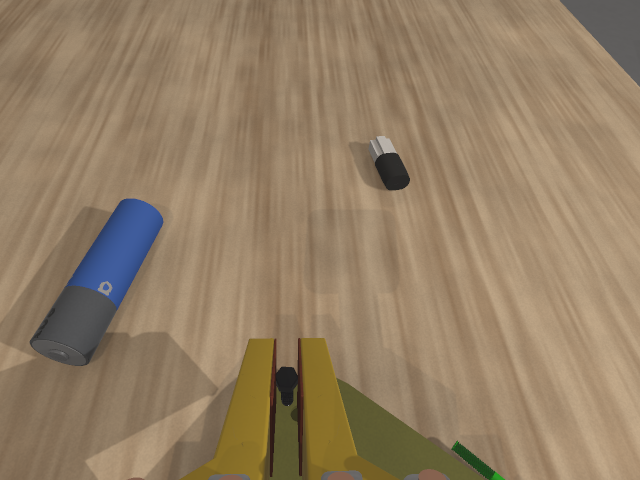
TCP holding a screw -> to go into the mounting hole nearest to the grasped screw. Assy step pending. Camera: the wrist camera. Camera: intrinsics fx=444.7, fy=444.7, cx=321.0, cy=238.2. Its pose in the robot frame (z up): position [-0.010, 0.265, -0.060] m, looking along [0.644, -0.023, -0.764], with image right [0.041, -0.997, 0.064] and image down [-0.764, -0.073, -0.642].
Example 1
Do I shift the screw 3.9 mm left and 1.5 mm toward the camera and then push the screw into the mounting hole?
No. That move goes the wrong way. Move the screw 3.9 mm right and 1.5 mm toward the camera. Then push it straight in.
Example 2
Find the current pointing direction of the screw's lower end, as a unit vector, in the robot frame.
[0.02, -0.02, -1.00]
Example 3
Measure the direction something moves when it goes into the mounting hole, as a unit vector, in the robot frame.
[0.00, 0.00, -1.00]
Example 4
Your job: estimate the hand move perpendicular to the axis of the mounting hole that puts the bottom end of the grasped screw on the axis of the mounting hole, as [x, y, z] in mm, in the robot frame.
[-1.4, -3.9, 0.0]
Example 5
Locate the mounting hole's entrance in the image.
(298, 413)
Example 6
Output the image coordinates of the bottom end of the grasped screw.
(287, 400)
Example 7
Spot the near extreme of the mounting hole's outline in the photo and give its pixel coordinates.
(298, 421)
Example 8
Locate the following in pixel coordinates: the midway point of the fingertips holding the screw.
(287, 370)
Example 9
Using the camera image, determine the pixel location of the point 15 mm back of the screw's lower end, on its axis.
(286, 382)
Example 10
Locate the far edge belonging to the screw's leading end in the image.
(287, 394)
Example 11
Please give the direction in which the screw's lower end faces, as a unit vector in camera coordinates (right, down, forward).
[-0.04, 0.63, 0.78]
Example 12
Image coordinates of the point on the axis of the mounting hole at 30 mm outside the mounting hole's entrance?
(301, 377)
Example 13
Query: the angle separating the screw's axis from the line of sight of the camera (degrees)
19°
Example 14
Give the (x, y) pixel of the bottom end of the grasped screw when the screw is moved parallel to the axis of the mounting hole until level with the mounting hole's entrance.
(287, 408)
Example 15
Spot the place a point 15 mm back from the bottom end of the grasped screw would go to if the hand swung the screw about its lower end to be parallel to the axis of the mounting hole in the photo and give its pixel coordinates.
(287, 381)
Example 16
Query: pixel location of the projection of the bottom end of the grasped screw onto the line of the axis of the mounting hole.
(299, 405)
